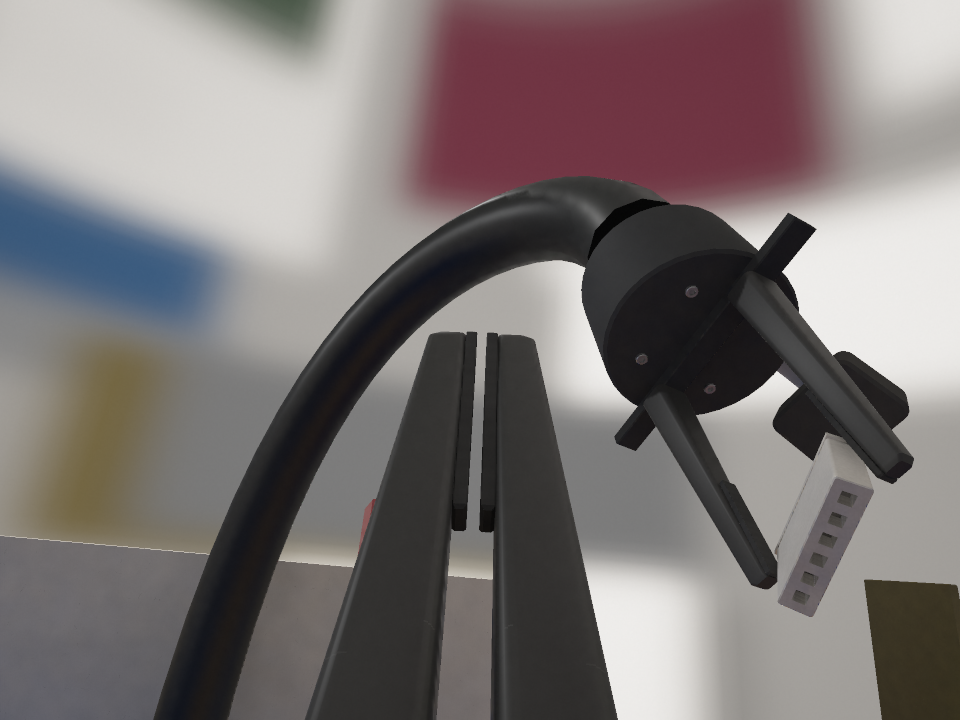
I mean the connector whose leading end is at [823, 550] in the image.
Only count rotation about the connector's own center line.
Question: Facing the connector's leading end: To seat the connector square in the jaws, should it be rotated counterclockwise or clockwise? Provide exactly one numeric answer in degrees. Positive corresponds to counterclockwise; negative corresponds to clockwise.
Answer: -19
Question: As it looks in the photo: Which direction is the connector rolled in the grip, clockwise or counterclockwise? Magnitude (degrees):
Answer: 19° counterclockwise
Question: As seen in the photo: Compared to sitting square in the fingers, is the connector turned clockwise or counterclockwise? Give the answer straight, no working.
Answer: counterclockwise
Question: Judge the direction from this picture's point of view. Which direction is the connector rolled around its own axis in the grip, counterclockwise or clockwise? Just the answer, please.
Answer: counterclockwise
